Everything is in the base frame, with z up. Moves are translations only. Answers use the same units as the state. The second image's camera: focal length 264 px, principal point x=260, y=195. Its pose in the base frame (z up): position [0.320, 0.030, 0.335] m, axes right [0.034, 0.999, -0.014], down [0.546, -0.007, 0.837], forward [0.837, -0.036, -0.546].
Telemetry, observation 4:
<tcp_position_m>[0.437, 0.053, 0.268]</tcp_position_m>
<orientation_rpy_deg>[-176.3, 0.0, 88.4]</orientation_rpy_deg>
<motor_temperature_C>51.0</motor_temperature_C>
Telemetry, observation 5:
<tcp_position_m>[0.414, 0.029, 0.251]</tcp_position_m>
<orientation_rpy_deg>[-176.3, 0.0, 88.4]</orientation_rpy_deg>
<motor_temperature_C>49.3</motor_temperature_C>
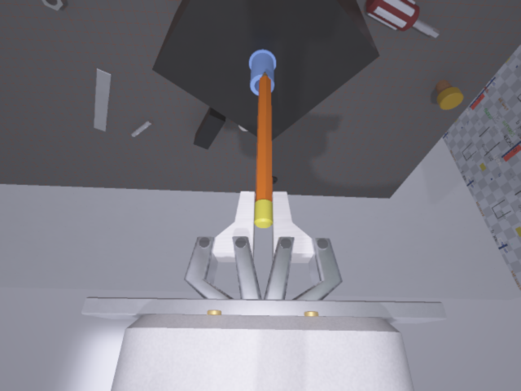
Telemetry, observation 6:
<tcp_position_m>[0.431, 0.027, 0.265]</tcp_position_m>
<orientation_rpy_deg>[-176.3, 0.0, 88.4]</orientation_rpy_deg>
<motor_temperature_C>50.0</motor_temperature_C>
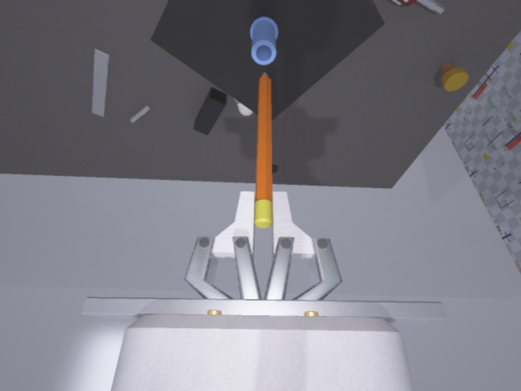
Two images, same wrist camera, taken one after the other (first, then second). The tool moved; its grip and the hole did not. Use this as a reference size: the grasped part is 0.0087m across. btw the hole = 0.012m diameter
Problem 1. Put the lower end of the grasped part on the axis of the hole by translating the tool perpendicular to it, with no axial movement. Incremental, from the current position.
[-0.001, -0.001, 0.000]
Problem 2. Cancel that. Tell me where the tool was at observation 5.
[0.414, 0.029, 0.251]
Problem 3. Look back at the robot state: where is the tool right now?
[0.431, 0.027, 0.265]
